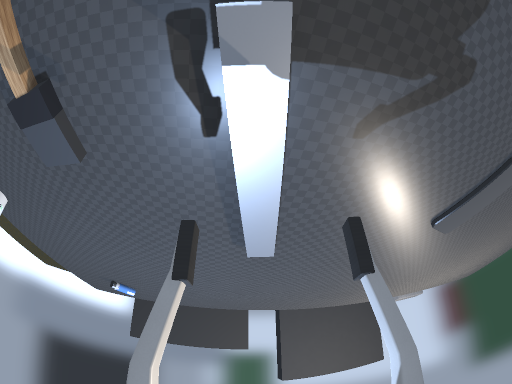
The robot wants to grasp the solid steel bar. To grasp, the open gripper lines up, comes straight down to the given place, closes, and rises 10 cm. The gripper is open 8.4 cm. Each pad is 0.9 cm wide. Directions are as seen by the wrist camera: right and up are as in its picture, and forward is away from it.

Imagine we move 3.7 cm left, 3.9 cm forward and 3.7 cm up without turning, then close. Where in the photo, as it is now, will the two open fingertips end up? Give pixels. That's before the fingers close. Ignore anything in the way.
[164, 168] and [275, 165]

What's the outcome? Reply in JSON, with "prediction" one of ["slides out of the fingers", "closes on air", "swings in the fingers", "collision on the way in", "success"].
{"prediction": "collision on the way in"}
